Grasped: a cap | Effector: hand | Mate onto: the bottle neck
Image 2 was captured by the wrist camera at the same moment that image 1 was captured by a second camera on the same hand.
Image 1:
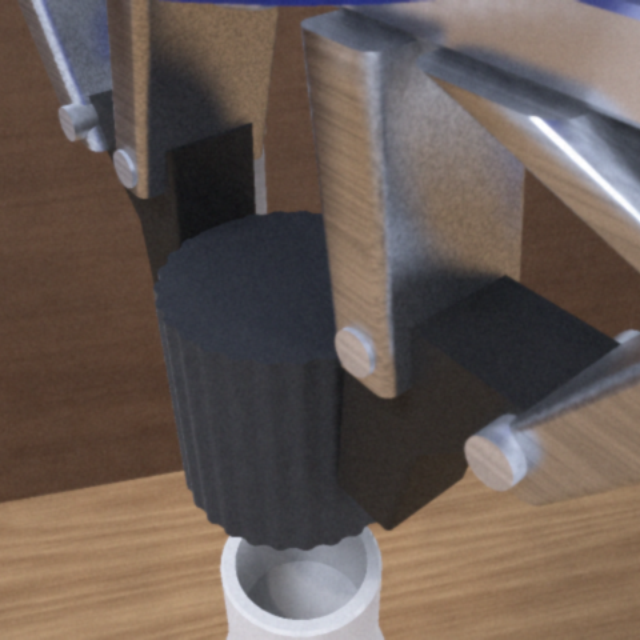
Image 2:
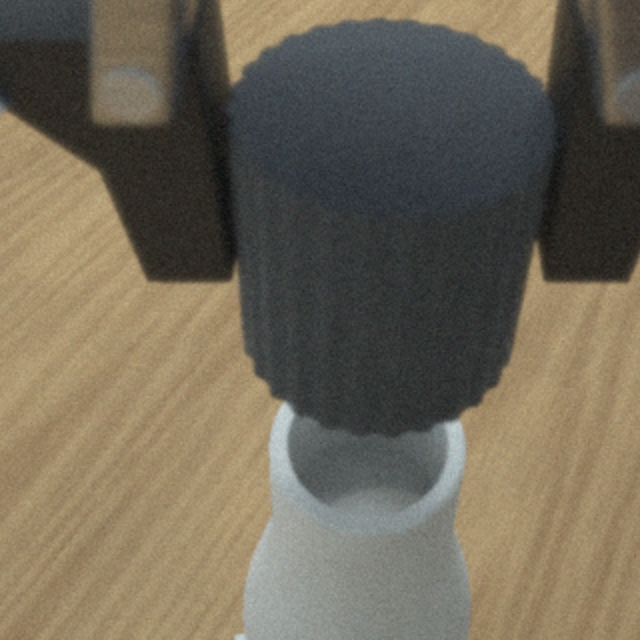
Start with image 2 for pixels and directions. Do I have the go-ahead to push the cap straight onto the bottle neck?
Yes. It's lined up and straight, so push it straight on.
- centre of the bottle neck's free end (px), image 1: [301, 559]
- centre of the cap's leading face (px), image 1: [295, 457]
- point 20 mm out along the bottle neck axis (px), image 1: [297, 473]
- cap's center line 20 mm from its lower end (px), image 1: [290, 345]
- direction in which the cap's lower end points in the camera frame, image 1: [0.03, 0.80, 0.61]
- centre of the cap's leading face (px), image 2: [378, 320]
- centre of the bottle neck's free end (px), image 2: [368, 440]
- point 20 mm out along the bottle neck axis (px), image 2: [374, 339]
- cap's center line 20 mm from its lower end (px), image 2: [387, 187]
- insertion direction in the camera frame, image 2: [-0.05, 0.77, 0.64]
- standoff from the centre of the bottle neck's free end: 23.2 mm
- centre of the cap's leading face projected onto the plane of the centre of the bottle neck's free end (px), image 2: [370, 440]
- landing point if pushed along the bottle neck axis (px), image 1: [299, 558]
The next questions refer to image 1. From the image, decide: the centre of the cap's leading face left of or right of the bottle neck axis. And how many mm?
0.2 mm left
